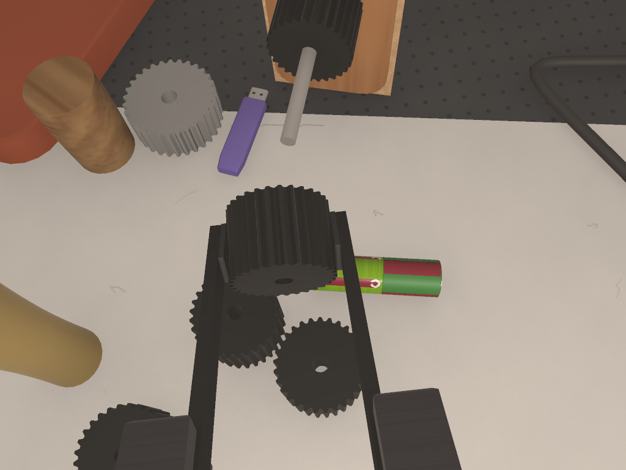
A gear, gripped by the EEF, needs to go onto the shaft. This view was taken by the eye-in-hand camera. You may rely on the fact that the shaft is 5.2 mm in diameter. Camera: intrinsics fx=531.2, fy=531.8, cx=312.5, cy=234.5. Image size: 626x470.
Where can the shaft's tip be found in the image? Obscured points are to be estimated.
(287, 141)
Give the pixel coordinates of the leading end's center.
(277, 208)
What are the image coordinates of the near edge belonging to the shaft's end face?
(288, 137)
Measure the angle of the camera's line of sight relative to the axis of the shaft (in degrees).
59
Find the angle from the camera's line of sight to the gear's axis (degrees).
65
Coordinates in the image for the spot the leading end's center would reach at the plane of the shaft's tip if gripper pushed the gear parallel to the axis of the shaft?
(294, 138)
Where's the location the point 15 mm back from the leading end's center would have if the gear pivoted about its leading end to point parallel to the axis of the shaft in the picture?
(267, 253)
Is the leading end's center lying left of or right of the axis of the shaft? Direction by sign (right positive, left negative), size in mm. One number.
1.8
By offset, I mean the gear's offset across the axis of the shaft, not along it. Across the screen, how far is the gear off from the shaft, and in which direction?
1.8 mm to the right
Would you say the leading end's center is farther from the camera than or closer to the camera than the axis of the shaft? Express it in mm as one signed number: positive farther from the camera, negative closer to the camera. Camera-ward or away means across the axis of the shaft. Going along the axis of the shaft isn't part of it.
-3.2
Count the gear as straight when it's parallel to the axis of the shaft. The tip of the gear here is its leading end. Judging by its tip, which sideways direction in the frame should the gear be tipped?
Right
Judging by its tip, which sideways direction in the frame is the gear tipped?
Left
